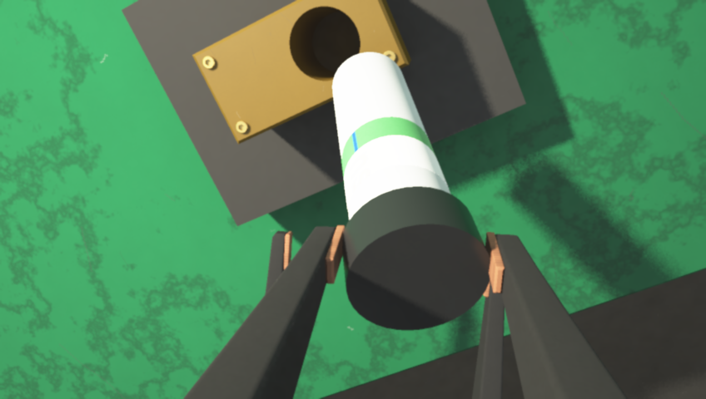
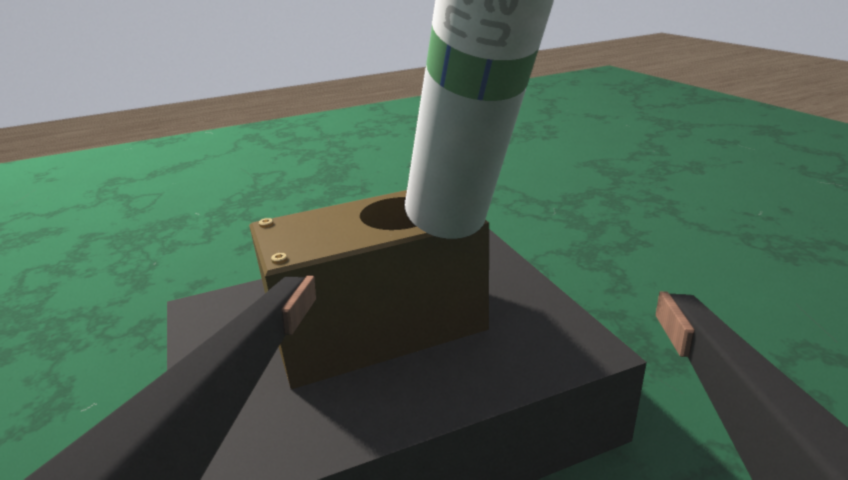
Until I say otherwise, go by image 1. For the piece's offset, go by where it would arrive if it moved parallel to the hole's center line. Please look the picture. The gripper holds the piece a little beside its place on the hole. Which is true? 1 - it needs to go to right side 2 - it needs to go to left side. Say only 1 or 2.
2

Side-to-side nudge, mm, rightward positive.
-17.1 mm

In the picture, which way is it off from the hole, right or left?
right

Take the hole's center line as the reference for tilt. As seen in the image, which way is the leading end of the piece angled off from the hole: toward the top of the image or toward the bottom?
top

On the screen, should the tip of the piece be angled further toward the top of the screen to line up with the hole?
No

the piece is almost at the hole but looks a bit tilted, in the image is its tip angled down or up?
its tip is angled up.

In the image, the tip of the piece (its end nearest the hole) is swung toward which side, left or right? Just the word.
left

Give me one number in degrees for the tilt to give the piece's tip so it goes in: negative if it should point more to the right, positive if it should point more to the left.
-11.4°

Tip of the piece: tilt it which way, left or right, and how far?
11.4° to the right

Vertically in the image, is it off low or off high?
Low

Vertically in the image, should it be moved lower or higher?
Higher

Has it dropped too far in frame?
Yes
